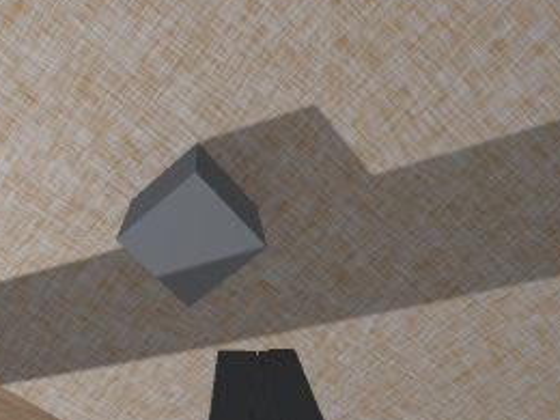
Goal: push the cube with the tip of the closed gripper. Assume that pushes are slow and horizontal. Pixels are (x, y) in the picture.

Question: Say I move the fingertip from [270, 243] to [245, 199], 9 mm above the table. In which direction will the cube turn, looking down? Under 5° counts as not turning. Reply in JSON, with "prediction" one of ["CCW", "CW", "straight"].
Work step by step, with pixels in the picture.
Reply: In the picture, it goes mostly up.
The center of mass is at [193, 221]. Projected to the push's height, it's at [194, 209].
The push's line passes right of the center of mass.
Pushing up, right of the center of mass, turns it counterclockwise.
Answer: {"prediction": "CCW"}
